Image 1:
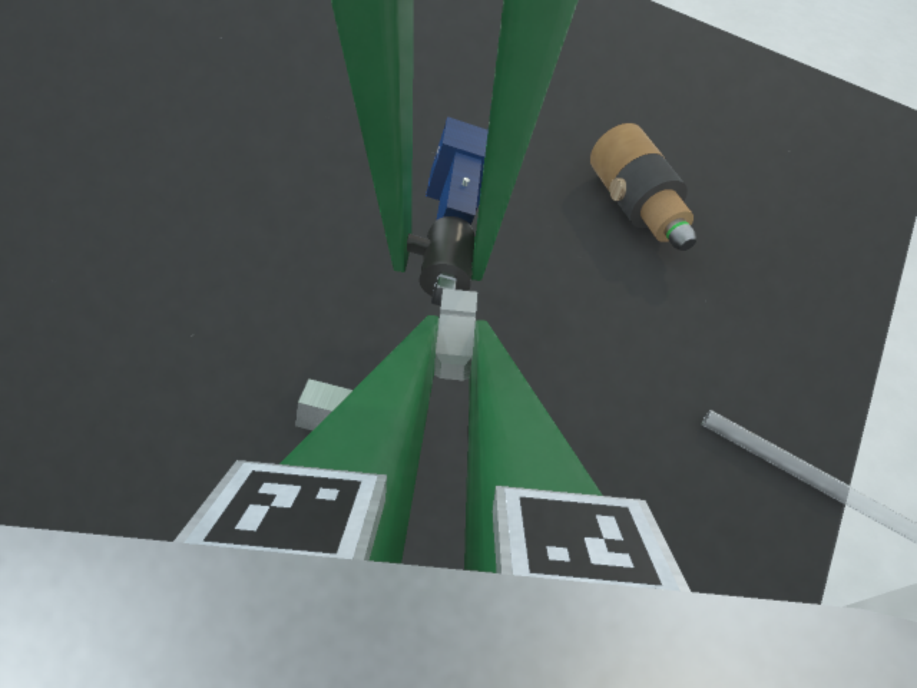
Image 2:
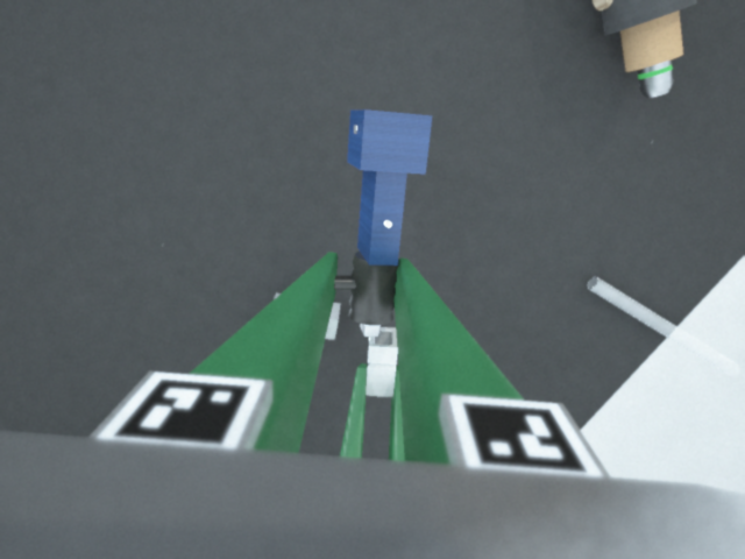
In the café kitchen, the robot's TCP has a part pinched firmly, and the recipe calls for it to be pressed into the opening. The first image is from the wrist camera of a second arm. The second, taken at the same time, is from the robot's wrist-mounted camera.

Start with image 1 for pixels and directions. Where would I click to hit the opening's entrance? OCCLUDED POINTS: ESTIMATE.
(459, 303)

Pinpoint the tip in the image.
(442, 297)

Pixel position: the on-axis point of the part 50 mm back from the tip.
(457, 195)

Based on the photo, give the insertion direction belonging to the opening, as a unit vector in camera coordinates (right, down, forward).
[-0.08, 0.86, -0.50]

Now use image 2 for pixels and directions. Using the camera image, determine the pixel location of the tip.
(369, 331)

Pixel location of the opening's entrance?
(383, 336)

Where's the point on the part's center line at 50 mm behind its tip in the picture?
(381, 196)

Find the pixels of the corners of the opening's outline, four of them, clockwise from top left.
(375, 329), (391, 330), (392, 344), (374, 343)

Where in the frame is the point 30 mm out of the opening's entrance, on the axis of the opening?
(389, 262)

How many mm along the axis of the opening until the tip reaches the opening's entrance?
1.7 mm

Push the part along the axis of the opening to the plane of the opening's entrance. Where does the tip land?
(369, 335)

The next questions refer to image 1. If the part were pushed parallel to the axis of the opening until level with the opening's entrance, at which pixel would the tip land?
(442, 301)

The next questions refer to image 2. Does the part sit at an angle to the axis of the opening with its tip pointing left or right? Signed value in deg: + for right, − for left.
-1

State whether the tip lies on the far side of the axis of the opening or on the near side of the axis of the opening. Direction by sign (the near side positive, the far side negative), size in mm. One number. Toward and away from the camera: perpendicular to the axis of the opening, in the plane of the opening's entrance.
-0.1

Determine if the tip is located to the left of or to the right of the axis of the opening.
Left

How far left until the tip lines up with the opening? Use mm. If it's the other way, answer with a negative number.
-5.2

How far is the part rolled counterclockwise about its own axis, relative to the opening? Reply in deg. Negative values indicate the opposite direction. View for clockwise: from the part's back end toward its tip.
13

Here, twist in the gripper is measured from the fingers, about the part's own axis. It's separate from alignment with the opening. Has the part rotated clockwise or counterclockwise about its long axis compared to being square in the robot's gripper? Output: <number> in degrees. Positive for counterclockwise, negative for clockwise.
13

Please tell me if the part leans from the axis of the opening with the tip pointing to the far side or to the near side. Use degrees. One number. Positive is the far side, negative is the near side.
-7
